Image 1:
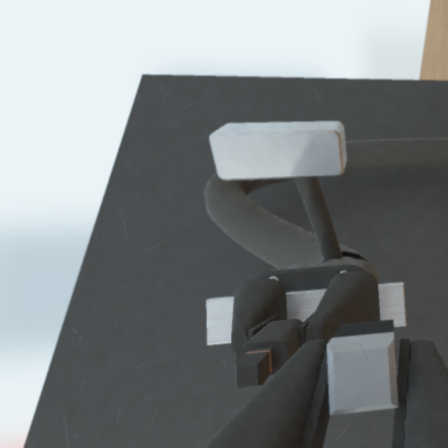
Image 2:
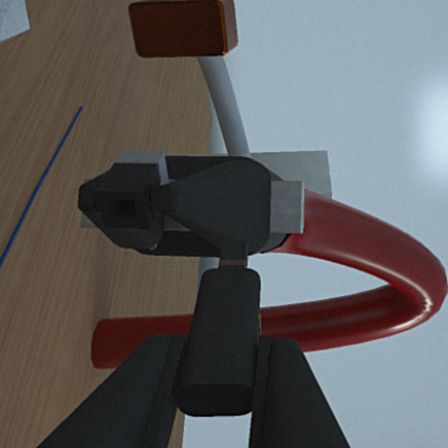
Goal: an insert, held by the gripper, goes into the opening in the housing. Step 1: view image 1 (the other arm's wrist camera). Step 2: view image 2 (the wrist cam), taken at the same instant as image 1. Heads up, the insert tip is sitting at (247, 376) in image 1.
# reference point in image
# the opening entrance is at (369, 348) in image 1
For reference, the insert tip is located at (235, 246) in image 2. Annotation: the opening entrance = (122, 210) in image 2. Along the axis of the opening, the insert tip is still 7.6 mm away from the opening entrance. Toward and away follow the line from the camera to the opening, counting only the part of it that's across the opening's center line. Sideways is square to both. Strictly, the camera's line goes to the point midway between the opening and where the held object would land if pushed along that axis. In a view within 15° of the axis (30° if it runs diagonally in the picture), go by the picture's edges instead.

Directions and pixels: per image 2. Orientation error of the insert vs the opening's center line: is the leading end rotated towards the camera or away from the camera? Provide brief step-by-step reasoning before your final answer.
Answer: If it were straight, the insert would be seen about 42° from end-on
It's seen about 39° from end-on
Its rear end leans 42 - 39 = 3° towards the camera, so its leading end points away from the camera
=> away
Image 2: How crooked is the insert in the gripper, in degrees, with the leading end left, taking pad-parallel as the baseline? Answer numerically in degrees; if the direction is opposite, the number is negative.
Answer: 3
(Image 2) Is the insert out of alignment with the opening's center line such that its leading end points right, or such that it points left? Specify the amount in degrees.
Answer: left, 1°
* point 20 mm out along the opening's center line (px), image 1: (373, 332)
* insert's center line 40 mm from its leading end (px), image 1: (282, 336)
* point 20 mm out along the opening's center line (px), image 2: (94, 260)
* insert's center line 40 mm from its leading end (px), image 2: (219, 376)
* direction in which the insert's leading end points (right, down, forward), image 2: [-0.04, -0.48, 0.87]
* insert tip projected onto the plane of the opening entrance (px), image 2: (239, 229)
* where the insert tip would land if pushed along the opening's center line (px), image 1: (235, 386)
